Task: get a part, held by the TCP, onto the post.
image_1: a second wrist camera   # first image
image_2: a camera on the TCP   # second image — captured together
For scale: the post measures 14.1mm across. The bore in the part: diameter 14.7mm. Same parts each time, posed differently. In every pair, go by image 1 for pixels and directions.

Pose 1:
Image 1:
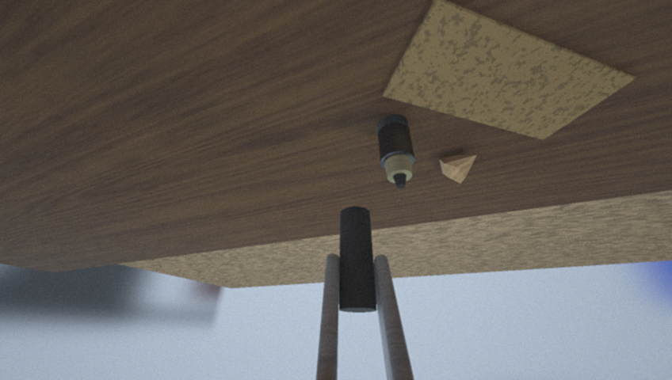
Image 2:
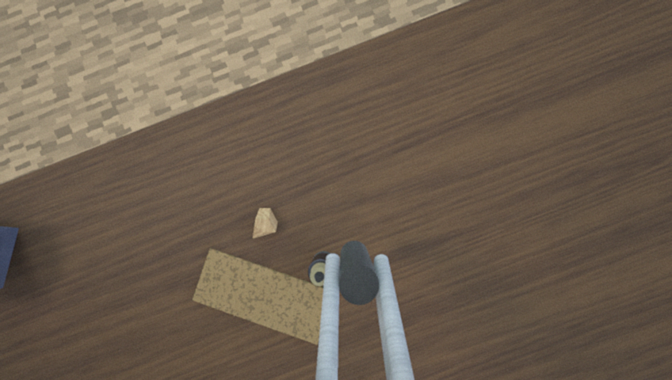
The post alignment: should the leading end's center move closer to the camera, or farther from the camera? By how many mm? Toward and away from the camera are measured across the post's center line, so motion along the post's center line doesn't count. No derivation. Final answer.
Closer, 14.4 mm
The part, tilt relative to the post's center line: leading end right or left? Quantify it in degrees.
0°

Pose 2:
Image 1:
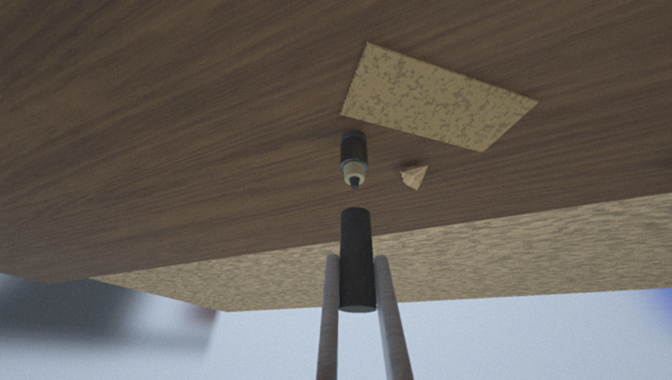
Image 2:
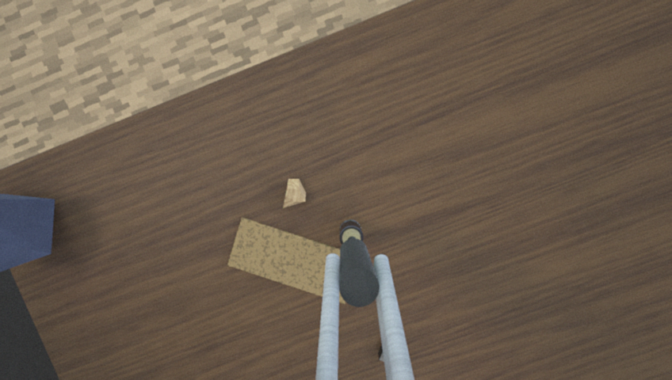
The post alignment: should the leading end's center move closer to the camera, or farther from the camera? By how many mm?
0.0 mm
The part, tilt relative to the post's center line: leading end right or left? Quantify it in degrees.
0°

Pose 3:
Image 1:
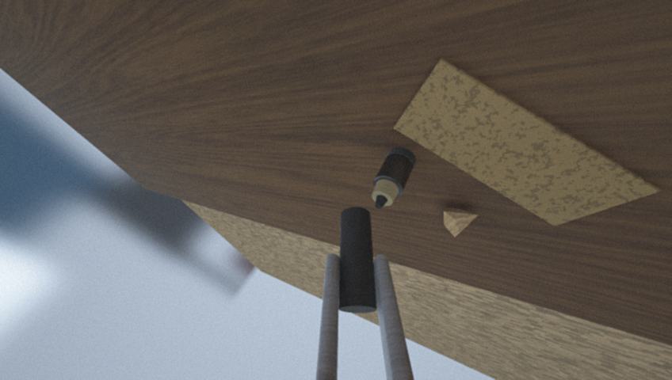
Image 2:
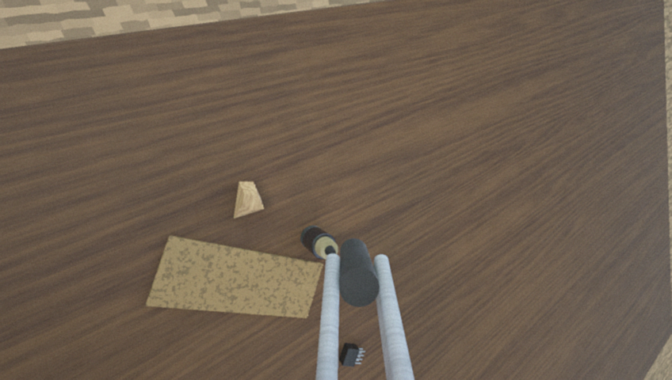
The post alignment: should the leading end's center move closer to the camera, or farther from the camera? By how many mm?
Closer, 4.2 mm
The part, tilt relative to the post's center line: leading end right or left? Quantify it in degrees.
Left, 26°
